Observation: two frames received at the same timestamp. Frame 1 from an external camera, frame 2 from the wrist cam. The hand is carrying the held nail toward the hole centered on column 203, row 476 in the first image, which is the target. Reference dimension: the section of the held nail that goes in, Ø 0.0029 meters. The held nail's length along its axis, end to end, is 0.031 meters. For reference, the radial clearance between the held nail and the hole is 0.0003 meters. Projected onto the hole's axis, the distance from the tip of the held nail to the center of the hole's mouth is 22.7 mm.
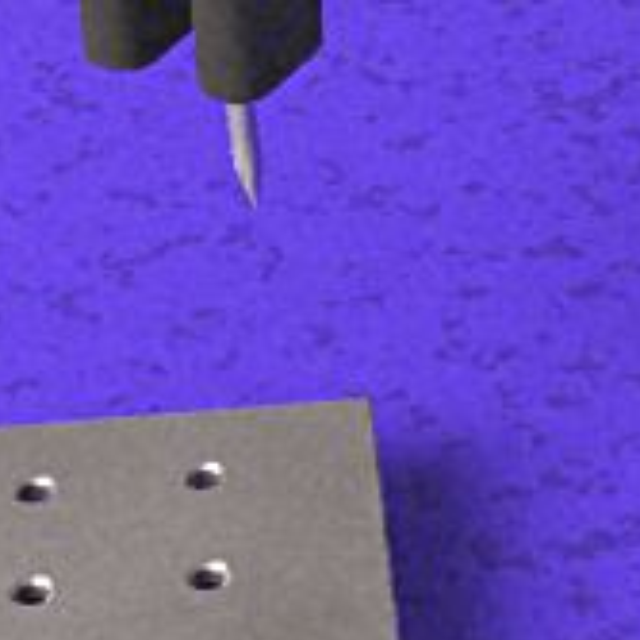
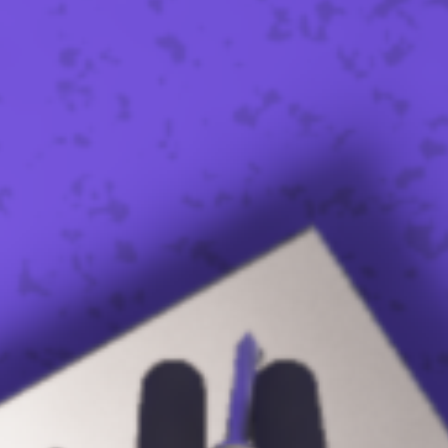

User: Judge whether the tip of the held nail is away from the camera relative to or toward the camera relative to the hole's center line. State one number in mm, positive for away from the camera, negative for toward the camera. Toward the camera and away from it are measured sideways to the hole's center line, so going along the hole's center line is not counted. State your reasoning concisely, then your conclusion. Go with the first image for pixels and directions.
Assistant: The first image: tip at (255, 205), hole at (203, 476)
The second image: tip at (249, 332), hole at (250, 355)
Let g be the gap along the axis, d the offset away from the first image's camera, and s the offset to the right in the first image
s ≈ 8.5 mm
In the first image it looks 25.7 mm out along the axis: 0.83 g + 0.56 d - 0.01 s = 25.7
In the second image it looks -2.8 mm out along the axis: 0.46 g - 0.73 d - 0.51 s = -2.8
Solving: g = 22.8 mm, d = 12.3 mm
So: 12.3
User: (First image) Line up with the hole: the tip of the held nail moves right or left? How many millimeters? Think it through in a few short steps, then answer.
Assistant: Tip at (255, 205), hole at (203, 476)
Gap along the axis ≈ 22.7 mm
Pushed straight in, it lands at (277, 399)
Its miss has a component of 83.1 px right
Scale that way ≈ 9.82 px/mm
Offset = 83.1 / 9.82 = 8.5 mm
So: Left, 8.5 mm
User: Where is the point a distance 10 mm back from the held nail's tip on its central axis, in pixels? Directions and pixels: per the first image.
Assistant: (241, 112)
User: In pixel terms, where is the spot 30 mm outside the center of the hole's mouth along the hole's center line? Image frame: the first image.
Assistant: (167, 211)
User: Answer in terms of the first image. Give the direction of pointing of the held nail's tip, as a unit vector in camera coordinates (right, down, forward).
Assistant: [0.03, 0.74, 0.67]
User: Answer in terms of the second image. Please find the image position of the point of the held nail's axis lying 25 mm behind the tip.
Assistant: (237, 437)
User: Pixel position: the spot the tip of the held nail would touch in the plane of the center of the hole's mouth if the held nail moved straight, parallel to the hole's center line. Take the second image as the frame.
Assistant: (250, 258)
